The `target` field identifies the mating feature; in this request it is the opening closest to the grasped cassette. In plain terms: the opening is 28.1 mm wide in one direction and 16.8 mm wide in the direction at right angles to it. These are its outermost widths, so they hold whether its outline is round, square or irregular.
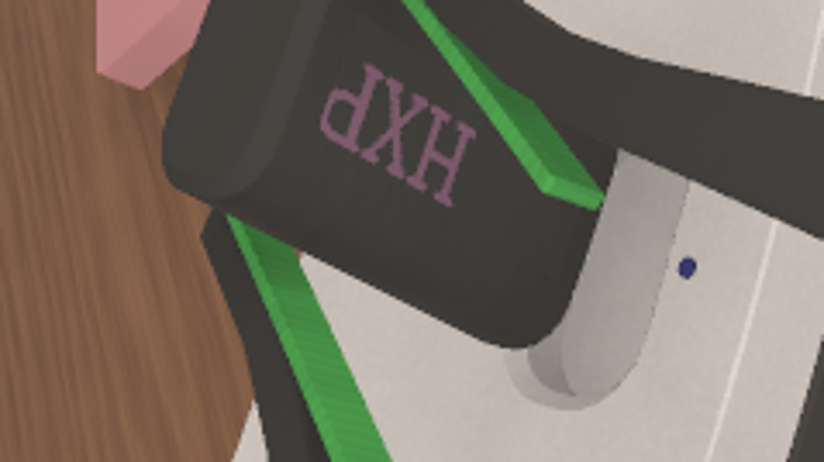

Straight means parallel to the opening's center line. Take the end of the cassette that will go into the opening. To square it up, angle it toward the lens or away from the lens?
Toward the lens
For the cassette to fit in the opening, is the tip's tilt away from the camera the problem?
Yes
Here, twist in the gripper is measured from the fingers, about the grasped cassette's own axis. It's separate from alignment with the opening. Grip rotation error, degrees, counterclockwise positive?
+28.9°
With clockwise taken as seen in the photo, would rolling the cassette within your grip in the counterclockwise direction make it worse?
Yes
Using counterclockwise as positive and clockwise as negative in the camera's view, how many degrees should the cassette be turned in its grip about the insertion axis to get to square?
-28.9°
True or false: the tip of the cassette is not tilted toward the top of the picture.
True
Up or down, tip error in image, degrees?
Down 4.9°
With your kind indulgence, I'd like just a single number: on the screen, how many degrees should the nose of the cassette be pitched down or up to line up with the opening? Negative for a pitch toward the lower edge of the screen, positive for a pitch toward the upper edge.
+4.9°
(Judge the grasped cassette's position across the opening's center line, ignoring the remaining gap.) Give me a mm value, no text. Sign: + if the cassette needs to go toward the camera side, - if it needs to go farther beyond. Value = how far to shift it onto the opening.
4.4
